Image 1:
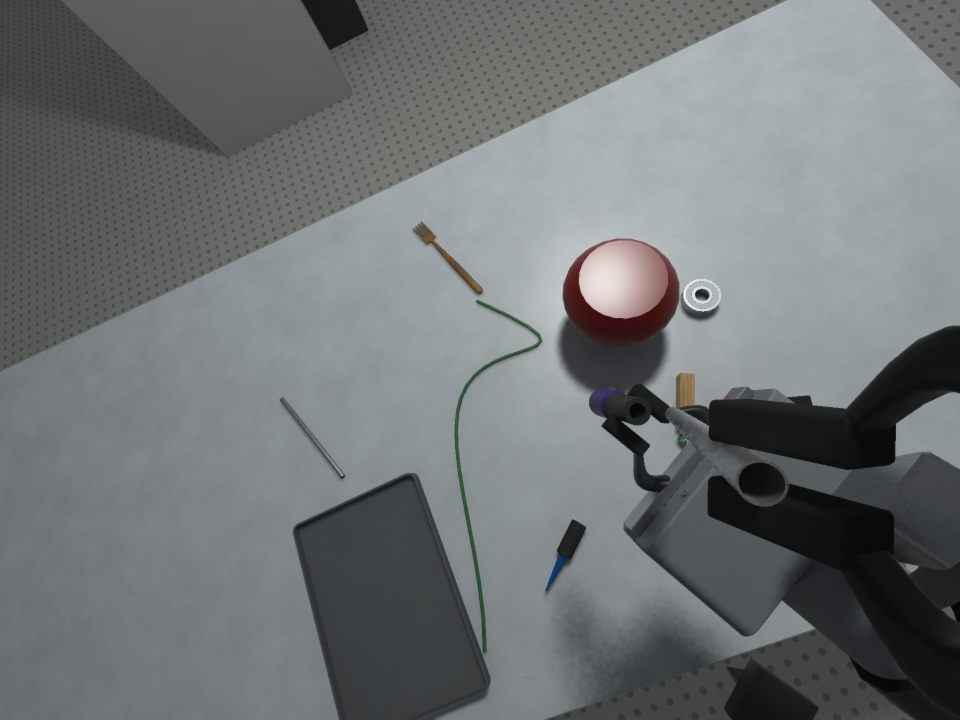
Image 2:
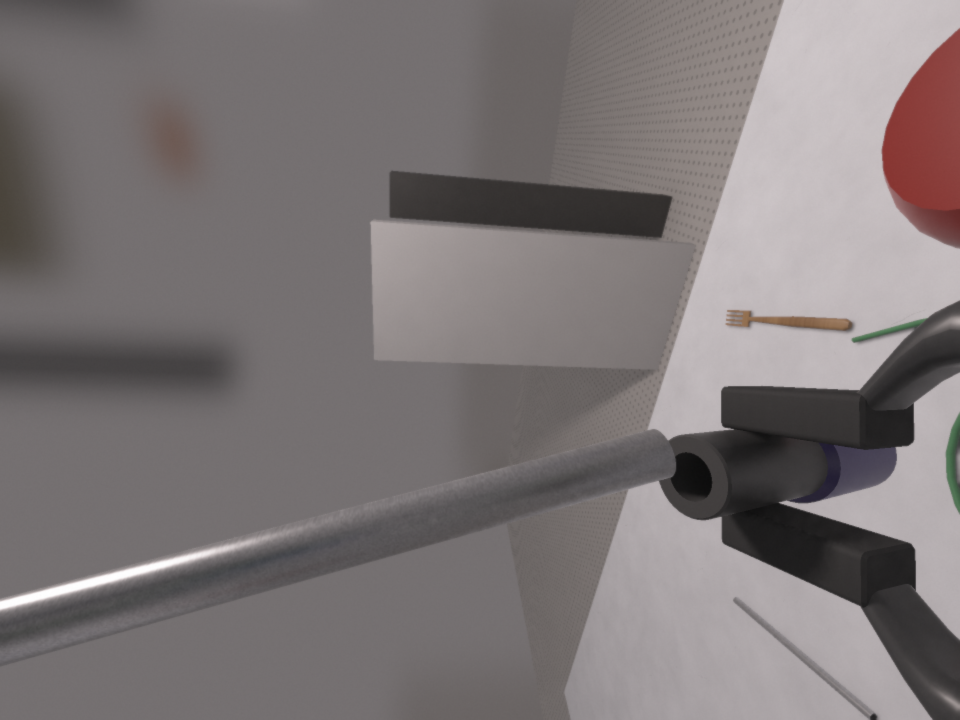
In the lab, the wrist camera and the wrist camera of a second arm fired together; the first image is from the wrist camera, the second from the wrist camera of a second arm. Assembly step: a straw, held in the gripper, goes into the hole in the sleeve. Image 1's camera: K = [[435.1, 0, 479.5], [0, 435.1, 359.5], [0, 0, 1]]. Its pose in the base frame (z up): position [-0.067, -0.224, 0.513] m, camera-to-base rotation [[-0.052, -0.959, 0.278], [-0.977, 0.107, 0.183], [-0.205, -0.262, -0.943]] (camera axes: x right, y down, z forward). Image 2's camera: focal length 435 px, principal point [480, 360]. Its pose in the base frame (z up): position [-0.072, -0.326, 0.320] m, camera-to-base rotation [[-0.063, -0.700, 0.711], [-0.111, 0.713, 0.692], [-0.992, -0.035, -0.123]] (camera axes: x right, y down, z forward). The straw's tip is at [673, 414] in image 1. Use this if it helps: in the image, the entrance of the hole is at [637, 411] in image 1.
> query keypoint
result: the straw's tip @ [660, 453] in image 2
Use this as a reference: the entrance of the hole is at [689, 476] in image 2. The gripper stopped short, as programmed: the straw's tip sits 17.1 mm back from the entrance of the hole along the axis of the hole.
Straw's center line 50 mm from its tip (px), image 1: [685, 423]
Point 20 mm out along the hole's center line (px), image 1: [654, 415]
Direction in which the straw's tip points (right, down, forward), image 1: [0.33, 0.05, 0.94]
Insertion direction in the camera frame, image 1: [-0.04, 0.02, 1.00]
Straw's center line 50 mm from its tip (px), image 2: [310, 547]
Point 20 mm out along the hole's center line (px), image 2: [606, 490]
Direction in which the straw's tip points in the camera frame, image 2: [0.96, -0.21, 0.16]
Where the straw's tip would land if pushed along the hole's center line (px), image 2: [732, 443]
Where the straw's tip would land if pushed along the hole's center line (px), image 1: [657, 410]
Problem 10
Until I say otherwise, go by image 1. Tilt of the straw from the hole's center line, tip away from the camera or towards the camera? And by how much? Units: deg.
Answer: Away, 22°
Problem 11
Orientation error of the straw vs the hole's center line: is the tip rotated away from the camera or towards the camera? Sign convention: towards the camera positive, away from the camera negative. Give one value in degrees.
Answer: -22
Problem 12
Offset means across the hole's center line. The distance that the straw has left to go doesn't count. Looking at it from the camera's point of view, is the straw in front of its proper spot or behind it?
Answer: behind
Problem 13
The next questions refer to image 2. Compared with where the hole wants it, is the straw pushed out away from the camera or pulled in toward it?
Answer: Pulled in
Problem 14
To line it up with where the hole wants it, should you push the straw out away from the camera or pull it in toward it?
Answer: Push out
